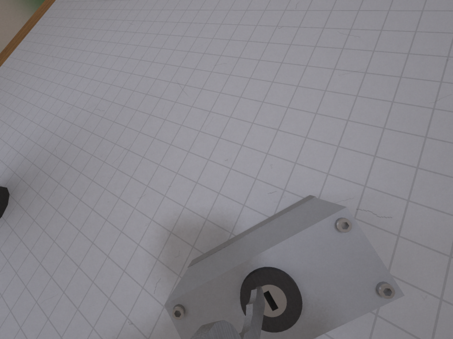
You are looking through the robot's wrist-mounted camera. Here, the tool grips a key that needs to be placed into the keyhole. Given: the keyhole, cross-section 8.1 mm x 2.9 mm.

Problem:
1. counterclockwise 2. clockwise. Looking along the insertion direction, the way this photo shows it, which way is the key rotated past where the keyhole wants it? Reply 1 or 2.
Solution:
2
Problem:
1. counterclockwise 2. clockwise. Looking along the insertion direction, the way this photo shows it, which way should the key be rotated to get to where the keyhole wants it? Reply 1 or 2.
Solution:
1
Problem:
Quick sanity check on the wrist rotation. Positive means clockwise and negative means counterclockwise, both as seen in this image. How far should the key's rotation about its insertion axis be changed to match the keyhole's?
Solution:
-8°
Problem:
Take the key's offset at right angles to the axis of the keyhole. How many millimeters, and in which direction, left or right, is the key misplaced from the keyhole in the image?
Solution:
4 mm, left
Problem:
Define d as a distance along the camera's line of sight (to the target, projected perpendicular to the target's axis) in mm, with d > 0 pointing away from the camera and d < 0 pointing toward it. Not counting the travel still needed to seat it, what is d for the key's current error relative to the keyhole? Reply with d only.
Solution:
-10
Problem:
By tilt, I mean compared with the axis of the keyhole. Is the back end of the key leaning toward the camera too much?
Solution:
Yes
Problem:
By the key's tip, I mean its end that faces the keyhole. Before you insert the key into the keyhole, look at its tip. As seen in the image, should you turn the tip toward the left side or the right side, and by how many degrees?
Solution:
The left side, 11 degrees
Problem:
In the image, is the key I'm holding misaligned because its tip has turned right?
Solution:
Yes
